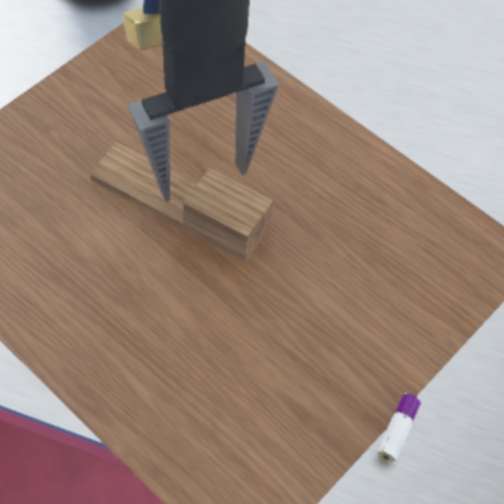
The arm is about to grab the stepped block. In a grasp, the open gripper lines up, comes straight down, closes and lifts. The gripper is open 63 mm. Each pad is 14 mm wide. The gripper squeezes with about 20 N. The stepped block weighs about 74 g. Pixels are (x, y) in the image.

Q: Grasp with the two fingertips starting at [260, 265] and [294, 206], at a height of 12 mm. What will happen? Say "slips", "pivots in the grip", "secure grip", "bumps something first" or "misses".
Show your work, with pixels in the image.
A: Way in: clear.
Between the pads: nothing. They close 5 mm to the side of it.
Answer: misses
